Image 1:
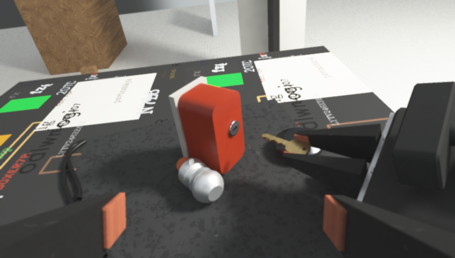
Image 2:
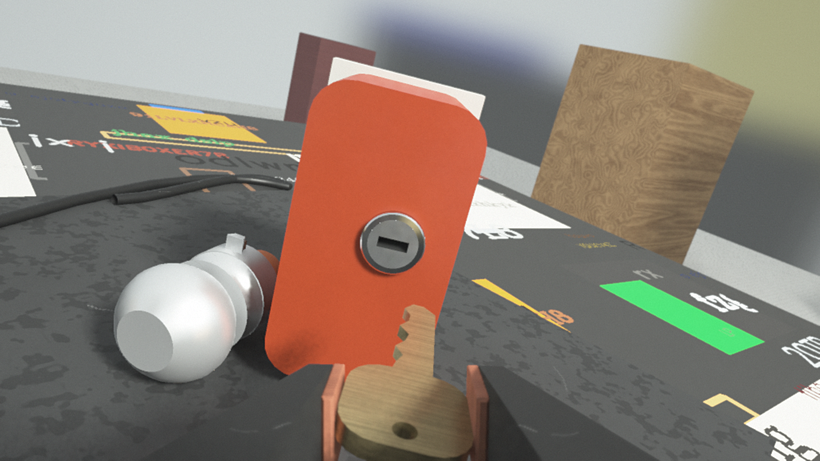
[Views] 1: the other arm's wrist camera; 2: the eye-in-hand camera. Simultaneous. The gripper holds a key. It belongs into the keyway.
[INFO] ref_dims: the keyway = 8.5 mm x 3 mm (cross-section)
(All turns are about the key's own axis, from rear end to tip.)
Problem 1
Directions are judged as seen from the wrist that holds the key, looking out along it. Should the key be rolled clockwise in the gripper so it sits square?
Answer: no
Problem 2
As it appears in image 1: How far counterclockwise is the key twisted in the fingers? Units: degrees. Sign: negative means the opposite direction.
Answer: -13
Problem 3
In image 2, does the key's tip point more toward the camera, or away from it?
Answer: away
